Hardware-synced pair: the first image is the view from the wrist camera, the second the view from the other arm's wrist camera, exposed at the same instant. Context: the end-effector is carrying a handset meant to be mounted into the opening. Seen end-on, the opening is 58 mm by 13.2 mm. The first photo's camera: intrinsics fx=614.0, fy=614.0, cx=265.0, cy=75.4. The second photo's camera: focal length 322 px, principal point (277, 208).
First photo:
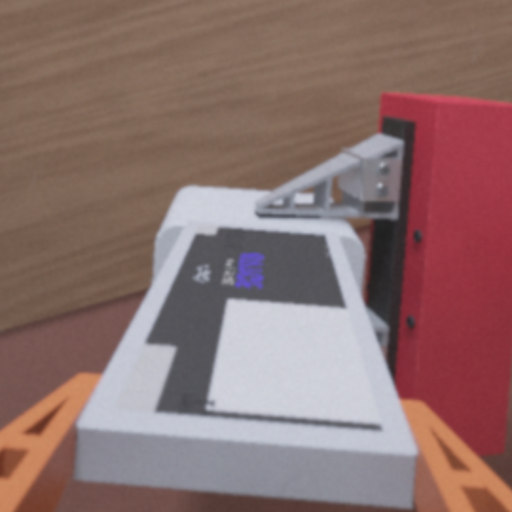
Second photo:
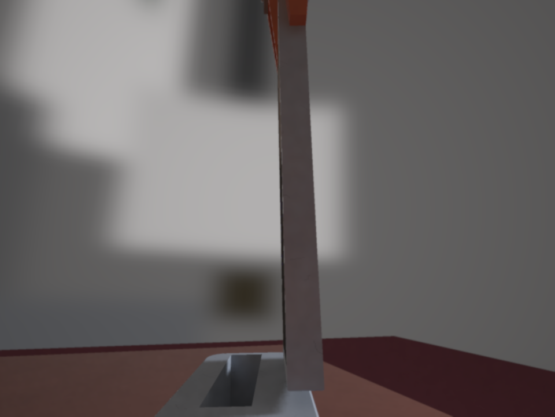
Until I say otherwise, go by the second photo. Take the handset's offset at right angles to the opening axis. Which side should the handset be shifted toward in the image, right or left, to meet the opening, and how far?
Left, 19.9 mm
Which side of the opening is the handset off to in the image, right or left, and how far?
Right, 19.9 mm
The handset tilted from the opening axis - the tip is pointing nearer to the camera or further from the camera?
Nearer
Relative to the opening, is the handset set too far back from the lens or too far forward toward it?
Too far forward toward the lens, 6.1 mm.
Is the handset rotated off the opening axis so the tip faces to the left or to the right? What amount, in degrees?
0°
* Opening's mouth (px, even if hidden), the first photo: (242, 289)
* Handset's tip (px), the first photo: (261, 238)
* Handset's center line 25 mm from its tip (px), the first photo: (259, 260)
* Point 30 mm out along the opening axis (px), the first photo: (242, 325)
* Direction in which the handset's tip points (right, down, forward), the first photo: [0.02, -0.02, 1.00]
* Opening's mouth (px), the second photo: (238, 373)
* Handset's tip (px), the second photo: (298, 368)
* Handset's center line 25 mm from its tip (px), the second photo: (296, 289)
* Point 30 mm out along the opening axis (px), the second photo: (239, 282)
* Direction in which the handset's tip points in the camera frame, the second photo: [0.02, 0.96, -0.27]
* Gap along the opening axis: 2.6 mm
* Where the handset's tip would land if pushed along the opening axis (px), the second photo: (299, 377)
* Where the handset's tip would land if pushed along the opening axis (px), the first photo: (261, 236)
